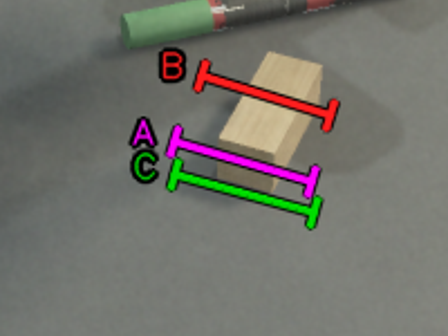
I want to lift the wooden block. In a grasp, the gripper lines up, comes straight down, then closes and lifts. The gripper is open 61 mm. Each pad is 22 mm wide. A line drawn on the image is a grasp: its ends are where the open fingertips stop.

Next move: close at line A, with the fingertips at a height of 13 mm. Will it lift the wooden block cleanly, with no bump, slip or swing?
Yes.
